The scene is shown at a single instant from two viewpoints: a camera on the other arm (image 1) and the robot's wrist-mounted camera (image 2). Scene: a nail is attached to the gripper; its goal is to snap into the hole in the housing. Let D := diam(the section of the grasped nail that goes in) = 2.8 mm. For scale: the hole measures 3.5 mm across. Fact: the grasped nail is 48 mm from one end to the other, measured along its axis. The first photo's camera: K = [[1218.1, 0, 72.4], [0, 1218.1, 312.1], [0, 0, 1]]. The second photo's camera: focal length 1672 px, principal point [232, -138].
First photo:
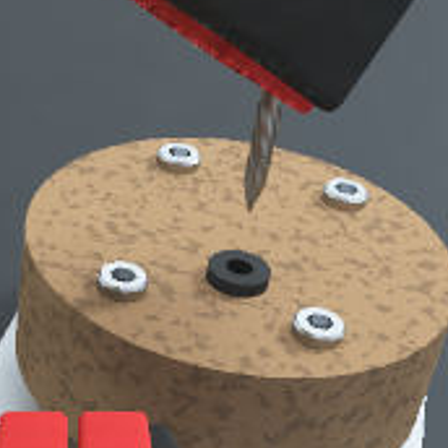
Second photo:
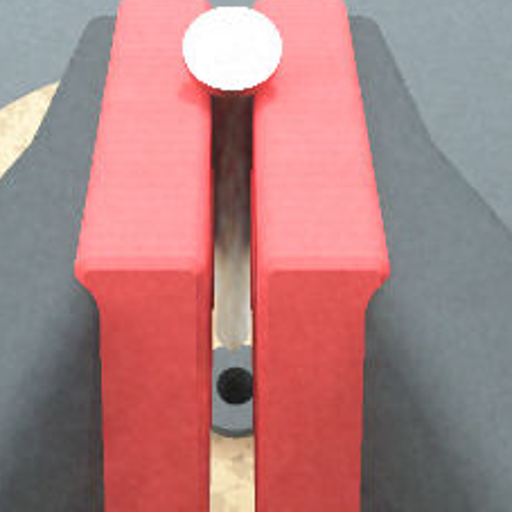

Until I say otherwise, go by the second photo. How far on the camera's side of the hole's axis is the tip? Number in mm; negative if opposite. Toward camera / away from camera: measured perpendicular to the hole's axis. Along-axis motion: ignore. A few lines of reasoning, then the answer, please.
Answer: The second photo: tip at [232, 351], hole at [236, 386]
The first photo: tip at [248, 211], hole at [239, 267]
Let g be the gap along the axis, d the offset away from the second photo's camera, and s the offset to the right in the second photo
s ≈ -0.3 mm
In the second photo it looks 2.8 mm out along the axis: 0.36 g + 0.93 d = 2.8
In the first photo it looks 6.8 mm out along the axis: 0.84 g + 0.39 d - 0.37 s = 6.8
Solving: g = 8.0 mm, d = -0.1 mm
Answer: 0.1
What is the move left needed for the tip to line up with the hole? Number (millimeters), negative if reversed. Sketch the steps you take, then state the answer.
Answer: Tip at [232, 351], hole at [236, 386]
Gap along the axis ≈ 8.0 mm
Pushed straight in, it lands at [232, 387]
Its miss has a component of 3.7 px left
Scale that way ≈ 11.26 px/mm
Offset = 3.7 / 11.26 = 0.3 mm
Answer: -0.3
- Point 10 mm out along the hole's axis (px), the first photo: [254, 198]
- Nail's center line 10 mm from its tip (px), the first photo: [263, 138]
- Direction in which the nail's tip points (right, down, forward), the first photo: [-0.09, 0.80, 0.59]
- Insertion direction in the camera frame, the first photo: [-0.09, 0.80, 0.59]
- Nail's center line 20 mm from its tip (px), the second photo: [232, 247]
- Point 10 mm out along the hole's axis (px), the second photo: [236, 340]
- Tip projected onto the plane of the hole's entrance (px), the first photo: [237, 266]
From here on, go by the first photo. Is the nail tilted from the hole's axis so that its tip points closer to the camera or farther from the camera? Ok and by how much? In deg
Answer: 0°
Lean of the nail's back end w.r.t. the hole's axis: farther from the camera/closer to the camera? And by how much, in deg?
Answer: 0°
